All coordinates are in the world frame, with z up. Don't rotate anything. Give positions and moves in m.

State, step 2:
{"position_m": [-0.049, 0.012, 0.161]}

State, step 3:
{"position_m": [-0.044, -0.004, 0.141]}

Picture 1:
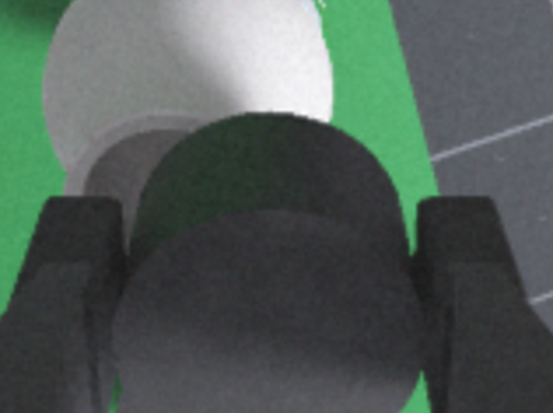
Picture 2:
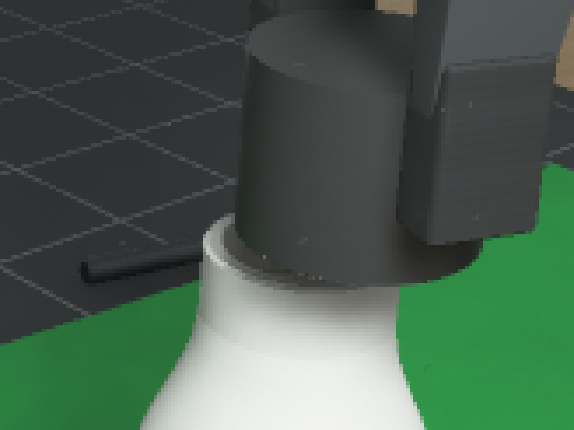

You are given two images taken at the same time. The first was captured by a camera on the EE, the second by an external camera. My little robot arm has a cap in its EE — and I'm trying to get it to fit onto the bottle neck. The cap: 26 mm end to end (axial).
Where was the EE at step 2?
[-0.049, 0.012, 0.161]

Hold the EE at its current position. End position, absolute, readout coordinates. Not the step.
[-0.044, -0.004, 0.141]
